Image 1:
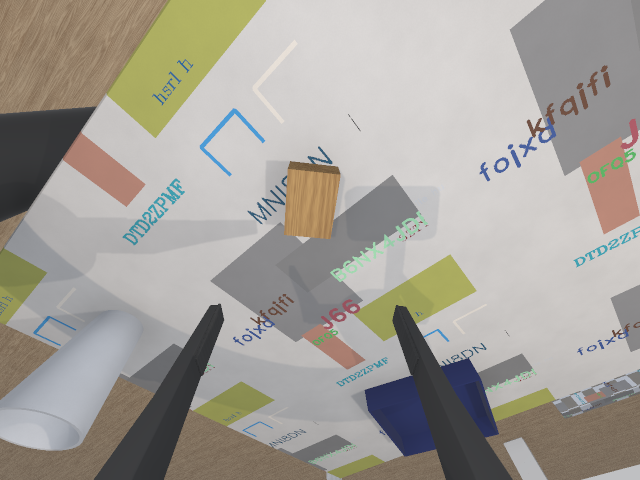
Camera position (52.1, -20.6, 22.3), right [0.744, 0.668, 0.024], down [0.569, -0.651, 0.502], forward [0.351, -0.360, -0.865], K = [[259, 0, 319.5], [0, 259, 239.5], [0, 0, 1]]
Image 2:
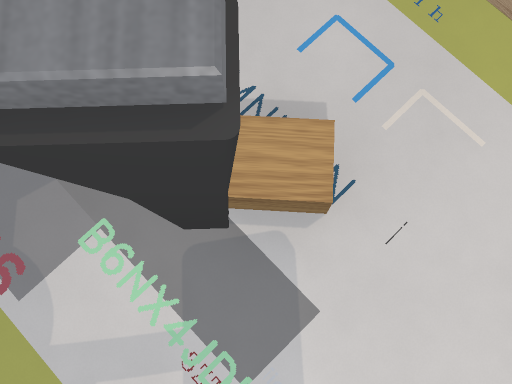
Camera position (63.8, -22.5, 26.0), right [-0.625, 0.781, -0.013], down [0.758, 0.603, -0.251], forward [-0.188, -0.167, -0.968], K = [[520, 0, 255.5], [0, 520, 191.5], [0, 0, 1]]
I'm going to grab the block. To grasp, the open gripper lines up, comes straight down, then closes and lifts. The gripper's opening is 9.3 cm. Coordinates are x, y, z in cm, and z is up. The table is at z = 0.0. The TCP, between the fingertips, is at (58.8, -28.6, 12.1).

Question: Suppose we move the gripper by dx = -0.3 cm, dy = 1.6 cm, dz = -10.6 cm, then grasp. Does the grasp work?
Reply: Yes

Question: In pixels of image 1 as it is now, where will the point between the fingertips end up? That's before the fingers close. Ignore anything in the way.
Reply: (320, 210)

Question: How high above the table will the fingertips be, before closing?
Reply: 1.5 cm

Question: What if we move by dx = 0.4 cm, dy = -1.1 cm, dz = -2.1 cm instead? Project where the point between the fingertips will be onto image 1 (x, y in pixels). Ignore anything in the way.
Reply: (302, 299)

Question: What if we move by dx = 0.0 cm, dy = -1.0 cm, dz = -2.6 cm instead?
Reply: (300, 290)

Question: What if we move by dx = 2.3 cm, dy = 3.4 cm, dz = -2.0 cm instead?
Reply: (375, 274)

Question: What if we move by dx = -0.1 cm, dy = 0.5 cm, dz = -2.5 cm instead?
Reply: (313, 277)
